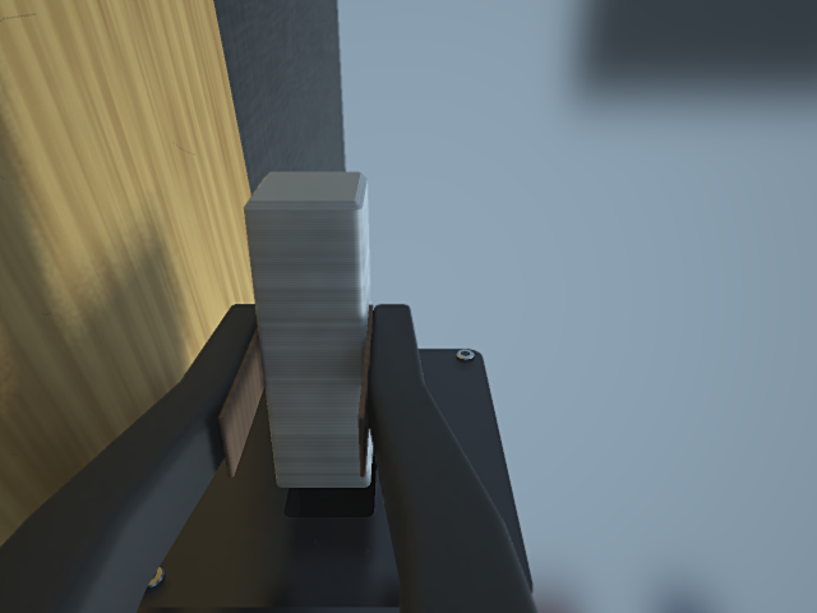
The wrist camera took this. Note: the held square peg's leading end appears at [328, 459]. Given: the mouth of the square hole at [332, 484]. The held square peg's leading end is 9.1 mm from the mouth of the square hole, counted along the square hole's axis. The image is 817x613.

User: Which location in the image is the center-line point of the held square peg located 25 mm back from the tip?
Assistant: [321, 362]

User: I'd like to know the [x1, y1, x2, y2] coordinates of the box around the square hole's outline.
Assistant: [282, 455, 377, 517]

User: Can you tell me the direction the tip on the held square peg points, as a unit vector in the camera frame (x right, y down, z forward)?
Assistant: [0.00, 0.89, 0.45]

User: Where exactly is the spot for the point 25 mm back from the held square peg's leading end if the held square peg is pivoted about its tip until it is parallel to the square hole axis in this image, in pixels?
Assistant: [321, 362]

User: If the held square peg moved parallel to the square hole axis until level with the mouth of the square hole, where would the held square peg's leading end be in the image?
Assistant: [330, 491]

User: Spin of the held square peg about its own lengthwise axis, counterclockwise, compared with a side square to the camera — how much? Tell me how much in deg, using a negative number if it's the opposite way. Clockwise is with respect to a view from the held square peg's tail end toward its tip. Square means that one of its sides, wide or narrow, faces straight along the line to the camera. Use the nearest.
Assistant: -9

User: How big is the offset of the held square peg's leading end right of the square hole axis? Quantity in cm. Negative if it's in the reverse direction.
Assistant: -0.1

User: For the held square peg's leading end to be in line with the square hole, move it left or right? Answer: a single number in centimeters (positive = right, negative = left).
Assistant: 0.1

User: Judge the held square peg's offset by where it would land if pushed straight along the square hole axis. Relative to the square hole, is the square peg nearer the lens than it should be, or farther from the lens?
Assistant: Nearer

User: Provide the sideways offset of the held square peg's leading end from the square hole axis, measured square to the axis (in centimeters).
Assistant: 0.2
